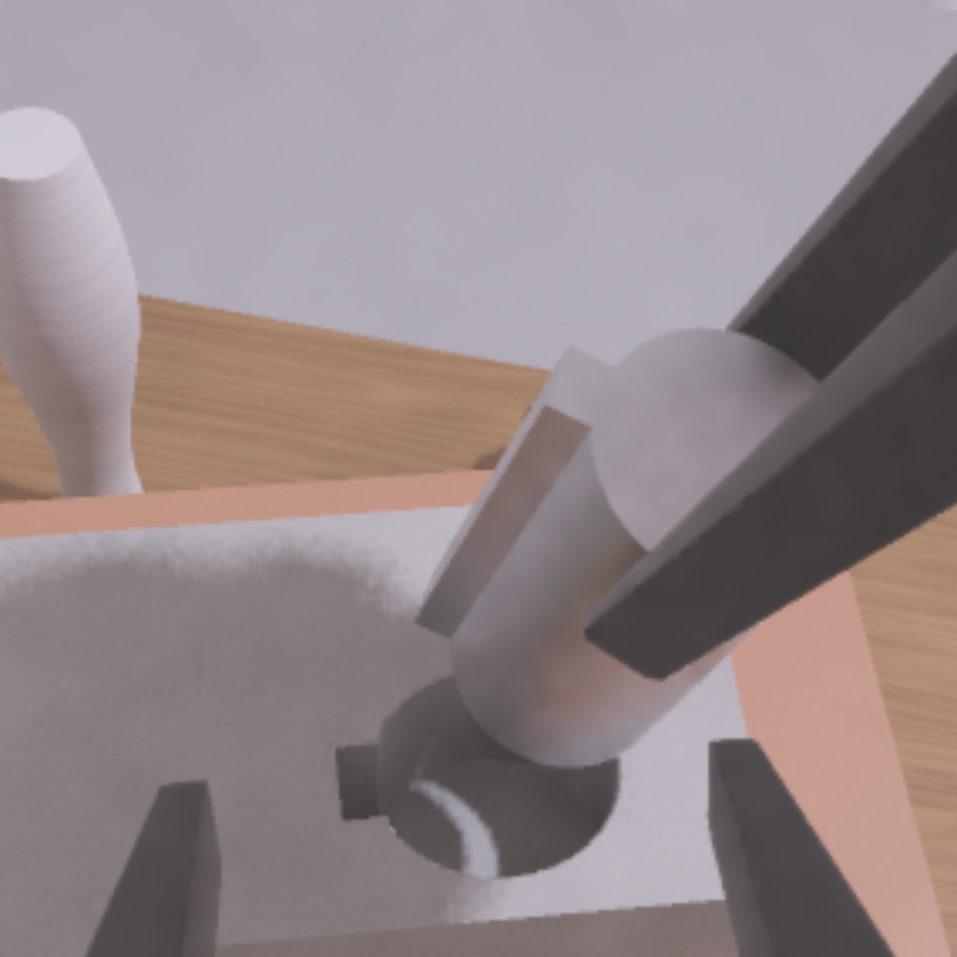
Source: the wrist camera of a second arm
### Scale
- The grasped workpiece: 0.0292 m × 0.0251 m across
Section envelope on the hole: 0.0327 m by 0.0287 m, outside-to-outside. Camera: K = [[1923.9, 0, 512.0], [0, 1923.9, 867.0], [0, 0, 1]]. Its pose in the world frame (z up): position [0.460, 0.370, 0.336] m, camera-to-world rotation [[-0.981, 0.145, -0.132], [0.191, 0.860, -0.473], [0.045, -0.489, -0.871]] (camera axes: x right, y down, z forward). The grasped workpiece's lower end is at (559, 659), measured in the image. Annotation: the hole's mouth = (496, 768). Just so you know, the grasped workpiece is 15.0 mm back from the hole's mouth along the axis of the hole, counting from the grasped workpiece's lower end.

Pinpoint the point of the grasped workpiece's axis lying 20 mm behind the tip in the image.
(618, 588)

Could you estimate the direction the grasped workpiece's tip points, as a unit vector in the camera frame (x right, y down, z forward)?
[-0.28, 0.26, 0.92]

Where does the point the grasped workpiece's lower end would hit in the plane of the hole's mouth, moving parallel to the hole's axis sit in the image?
(551, 734)

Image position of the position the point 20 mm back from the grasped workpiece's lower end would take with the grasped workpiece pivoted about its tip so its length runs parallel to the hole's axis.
(572, 545)

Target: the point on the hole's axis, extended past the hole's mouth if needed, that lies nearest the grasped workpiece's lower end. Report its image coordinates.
(501, 695)

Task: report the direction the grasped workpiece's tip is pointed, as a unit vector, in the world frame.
[0.19, -0.26, -0.95]

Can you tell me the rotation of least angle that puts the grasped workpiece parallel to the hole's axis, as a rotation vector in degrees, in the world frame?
[15, 11, 0]

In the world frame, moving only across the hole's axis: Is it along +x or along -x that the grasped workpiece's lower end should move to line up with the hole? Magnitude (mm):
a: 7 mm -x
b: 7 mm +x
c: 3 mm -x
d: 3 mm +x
b

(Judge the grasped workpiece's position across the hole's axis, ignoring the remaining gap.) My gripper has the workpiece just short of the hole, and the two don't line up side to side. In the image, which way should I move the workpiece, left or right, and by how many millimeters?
Left, 6 mm

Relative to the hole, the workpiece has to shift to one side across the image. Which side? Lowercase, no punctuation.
left

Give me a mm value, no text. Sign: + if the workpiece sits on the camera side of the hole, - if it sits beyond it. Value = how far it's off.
-5

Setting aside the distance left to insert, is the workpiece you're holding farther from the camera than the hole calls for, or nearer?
Farther

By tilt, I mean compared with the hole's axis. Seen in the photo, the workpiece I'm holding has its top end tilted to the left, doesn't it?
No

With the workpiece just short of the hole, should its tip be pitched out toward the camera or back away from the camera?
Out toward the camera

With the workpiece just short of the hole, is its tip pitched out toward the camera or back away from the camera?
Back away from the camera

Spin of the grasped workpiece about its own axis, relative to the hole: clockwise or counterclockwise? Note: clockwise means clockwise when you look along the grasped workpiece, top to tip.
clockwise

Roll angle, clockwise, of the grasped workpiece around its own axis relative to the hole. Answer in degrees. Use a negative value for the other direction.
25
